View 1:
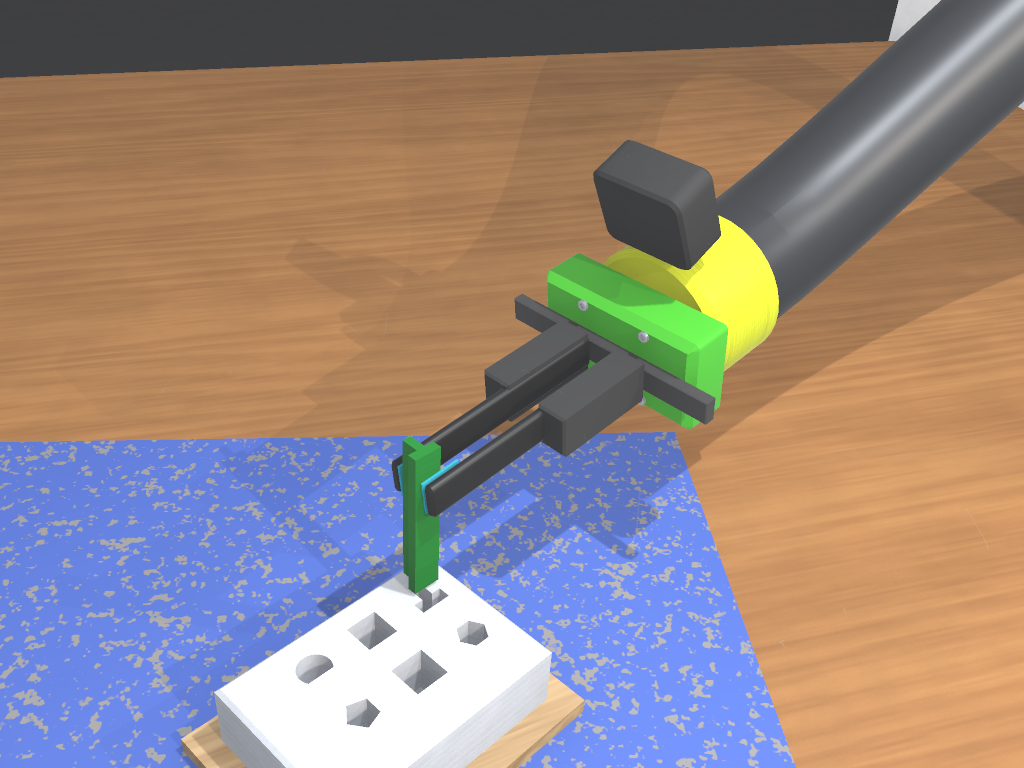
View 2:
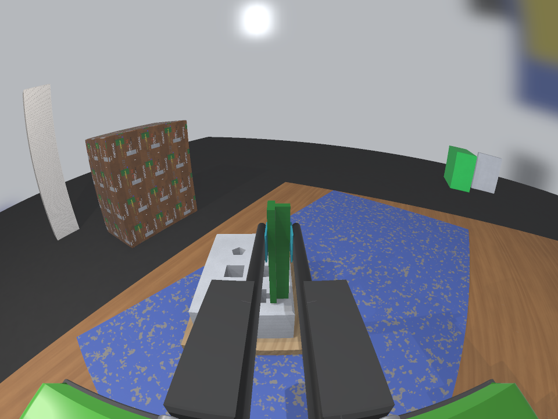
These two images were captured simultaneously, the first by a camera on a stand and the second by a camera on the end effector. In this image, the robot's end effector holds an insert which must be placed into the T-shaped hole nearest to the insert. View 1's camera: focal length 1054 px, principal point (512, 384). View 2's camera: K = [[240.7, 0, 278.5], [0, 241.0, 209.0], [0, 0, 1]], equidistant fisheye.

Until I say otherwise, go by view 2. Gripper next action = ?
Move the insert 7.7 mm to the left and 2.7 mm further from the camera. Then guide it straight in.
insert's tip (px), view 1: (416, 578)
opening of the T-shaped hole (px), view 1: (424, 594)
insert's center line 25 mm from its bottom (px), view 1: (417, 533)
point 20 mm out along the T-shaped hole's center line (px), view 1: (425, 558)
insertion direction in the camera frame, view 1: [-0.05, 0.82, 0.57]
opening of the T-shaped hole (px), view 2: (268, 295)
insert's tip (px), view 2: (279, 296)
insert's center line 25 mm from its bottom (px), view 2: (279, 269)
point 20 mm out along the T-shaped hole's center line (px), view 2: (267, 274)
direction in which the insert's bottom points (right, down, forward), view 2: [0.01, 0.90, 0.43]
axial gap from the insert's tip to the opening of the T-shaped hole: 1.7 mm
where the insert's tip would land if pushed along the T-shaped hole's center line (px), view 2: (279, 298)
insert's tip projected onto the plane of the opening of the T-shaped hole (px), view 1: (416, 581)
